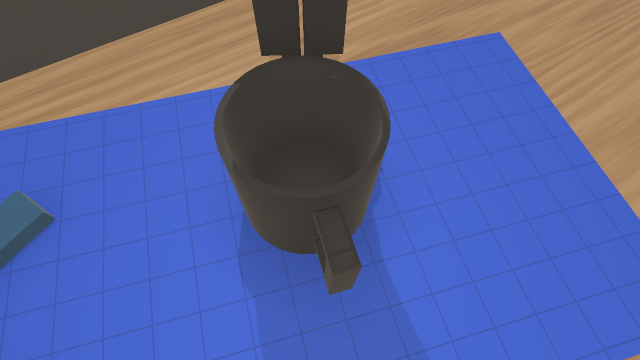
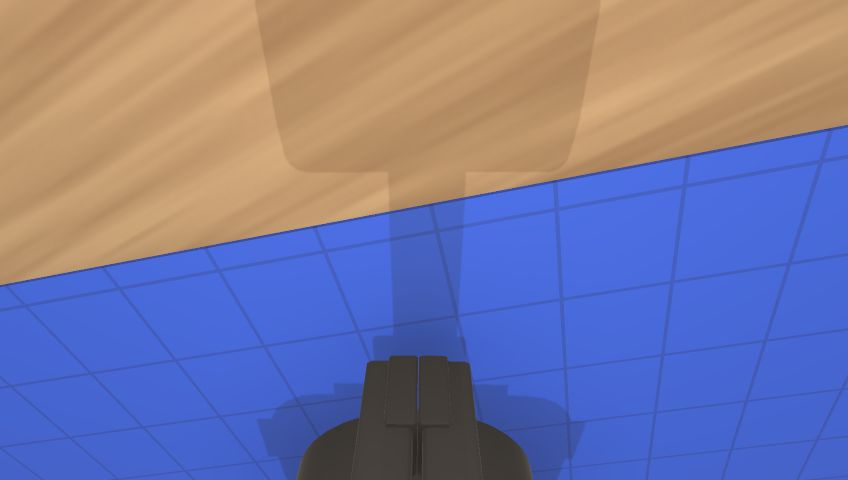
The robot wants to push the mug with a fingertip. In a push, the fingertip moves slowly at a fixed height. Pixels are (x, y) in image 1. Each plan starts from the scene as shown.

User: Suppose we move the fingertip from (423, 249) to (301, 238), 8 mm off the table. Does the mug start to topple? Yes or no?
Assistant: No

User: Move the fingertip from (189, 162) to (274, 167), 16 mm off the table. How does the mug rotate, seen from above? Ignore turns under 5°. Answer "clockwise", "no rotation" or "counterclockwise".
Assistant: clockwise

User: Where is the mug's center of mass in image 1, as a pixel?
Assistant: (308, 177)

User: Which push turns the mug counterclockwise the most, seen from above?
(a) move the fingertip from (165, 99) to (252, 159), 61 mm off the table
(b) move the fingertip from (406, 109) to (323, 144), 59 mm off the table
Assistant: (a)
